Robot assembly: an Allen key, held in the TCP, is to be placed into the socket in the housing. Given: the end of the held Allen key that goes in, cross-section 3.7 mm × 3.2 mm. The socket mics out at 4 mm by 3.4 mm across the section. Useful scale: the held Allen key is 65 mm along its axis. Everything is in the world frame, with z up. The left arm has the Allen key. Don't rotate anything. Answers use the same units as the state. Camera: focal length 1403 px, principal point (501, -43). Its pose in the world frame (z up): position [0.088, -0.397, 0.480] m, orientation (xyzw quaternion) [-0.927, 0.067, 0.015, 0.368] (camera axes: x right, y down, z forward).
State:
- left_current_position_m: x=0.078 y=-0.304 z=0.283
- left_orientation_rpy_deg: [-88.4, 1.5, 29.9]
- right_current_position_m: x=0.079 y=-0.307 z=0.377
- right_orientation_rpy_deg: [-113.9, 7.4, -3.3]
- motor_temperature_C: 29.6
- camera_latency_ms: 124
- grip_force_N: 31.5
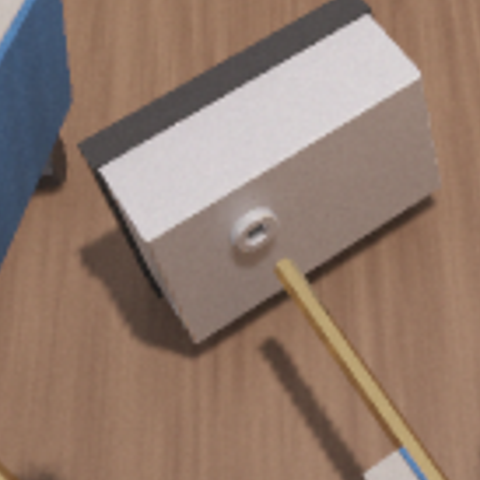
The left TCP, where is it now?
x=0.078 y=-0.304 z=0.283
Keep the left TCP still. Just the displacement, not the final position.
x=0.000 y=0.000 z=0.000
